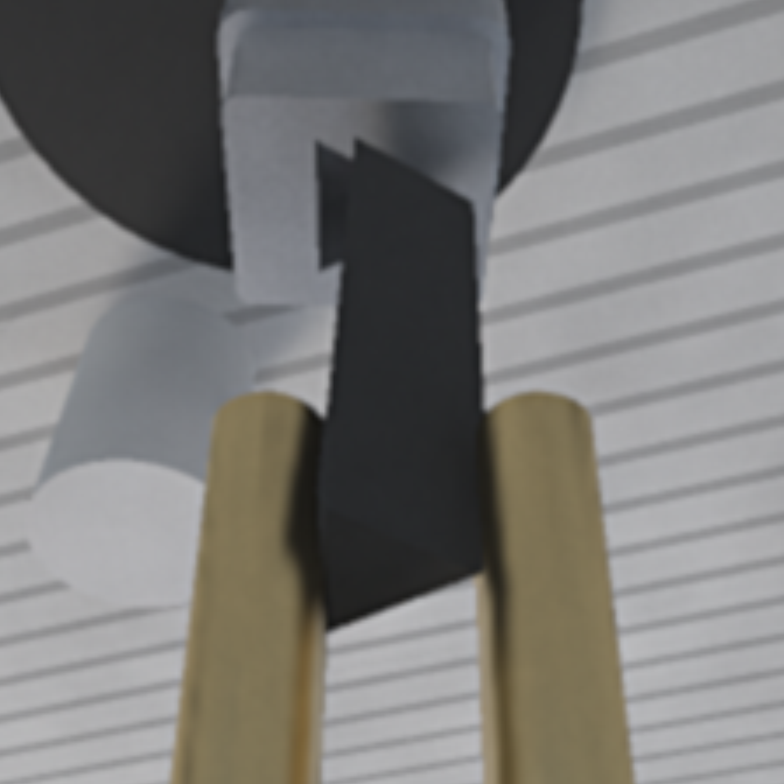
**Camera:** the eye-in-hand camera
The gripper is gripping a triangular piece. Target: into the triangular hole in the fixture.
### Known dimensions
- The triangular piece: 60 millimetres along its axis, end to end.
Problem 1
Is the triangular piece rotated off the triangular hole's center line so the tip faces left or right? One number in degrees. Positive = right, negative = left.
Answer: 1

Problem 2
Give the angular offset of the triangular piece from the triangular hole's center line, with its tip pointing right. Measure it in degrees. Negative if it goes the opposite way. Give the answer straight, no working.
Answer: 1

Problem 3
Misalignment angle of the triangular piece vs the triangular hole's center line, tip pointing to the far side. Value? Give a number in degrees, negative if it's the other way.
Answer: 4

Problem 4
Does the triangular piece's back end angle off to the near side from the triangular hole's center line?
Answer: Yes

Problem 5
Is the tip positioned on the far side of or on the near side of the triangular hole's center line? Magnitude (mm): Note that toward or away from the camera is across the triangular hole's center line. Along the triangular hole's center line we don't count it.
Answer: 3.2 mm to the near side

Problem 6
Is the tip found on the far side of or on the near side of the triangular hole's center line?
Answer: Near side
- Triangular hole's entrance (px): (361, 210)
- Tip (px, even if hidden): (395, 198)
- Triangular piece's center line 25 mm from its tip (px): (390, 322)
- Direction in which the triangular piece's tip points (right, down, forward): [0.02, -0.68, 0.74]
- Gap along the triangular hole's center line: 2.6 mm
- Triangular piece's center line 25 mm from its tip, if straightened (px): (395, 338)
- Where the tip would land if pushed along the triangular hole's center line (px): (395, 186)
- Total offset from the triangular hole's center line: 5.1 mm
